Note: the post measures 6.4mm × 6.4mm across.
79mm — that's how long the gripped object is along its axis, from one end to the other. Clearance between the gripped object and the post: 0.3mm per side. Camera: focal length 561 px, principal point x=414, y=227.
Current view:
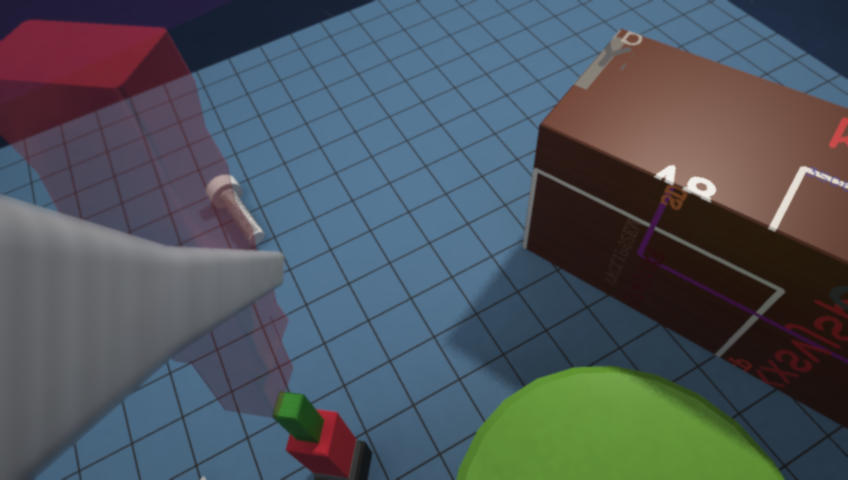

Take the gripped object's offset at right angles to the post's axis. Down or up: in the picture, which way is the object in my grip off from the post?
down
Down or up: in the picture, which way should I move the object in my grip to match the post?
up
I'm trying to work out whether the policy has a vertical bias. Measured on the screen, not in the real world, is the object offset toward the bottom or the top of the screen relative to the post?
Bottom
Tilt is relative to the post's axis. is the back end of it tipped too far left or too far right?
right
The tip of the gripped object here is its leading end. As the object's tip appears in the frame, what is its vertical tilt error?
Tip tilted down
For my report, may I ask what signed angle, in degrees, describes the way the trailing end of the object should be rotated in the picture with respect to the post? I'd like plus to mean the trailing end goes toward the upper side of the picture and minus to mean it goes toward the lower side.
-6.6°
